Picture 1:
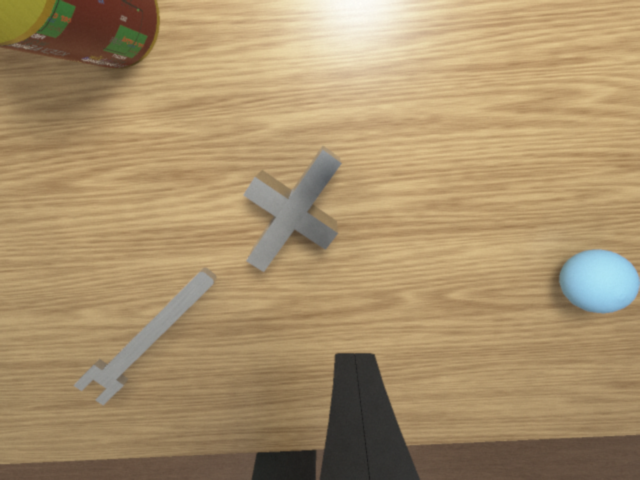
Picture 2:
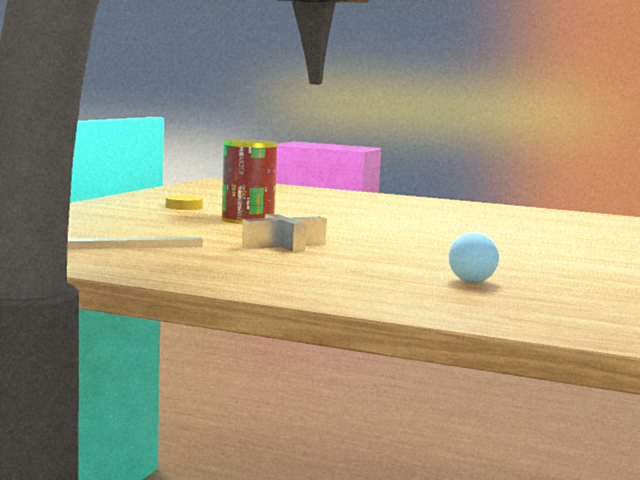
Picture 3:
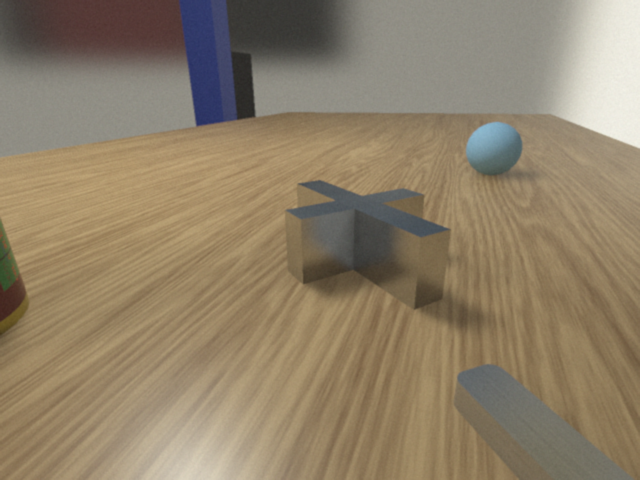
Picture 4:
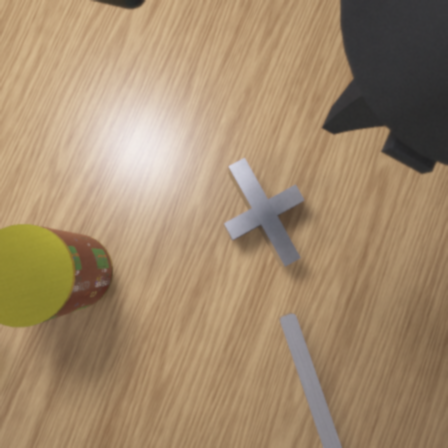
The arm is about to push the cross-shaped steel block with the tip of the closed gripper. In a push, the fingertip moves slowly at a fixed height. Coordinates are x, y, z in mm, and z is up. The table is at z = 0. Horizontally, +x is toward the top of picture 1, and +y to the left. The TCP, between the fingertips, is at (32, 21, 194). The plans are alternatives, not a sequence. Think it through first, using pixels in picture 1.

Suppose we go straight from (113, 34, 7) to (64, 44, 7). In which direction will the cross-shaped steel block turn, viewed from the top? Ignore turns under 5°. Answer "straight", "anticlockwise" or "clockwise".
Center of mass: (293, 208)
Path: (320, 106) to (308, 171)
Looking along the push, its line passes 7 mm left of the center of mass.
Pushing on the left turns it clockwise.
Answer: clockwise

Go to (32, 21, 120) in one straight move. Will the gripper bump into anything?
Path of the gripper's tip: (353, 359) to (342, 268)
Height above the table: 194 mm to 120 mm
Nothing is in the way.
Answer: No

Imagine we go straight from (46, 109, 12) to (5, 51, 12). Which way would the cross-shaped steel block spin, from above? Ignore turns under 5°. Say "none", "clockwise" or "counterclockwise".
Center of mass: (293, 208)
Path: (227, 195) to (300, 243)
Looking along the push, its line passes 22 mm right of the center of mass.
Pushing on the right turns it counterclockwise.
Answer: counterclockwise

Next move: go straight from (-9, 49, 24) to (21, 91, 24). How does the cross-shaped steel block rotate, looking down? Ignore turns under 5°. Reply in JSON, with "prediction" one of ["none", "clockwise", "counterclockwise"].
Center of mass: (293, 208)
Path: (302, 264) to (248, 229)
Looking along the push, its line passes 33 mm left of the center of mass.
Pushing on the left turns it clockwise.
Answer: {"prediction": "clockwise"}
